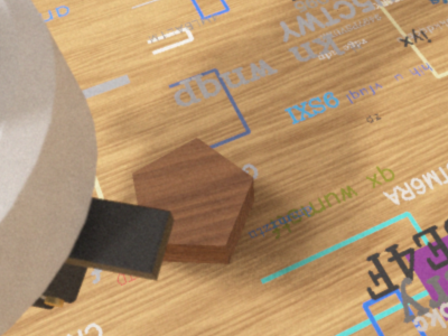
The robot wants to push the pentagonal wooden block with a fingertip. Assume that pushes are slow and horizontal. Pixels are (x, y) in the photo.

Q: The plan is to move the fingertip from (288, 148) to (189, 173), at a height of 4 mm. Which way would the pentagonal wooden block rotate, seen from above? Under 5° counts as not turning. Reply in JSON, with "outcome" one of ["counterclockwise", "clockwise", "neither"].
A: {"outcome": "counterclockwise"}
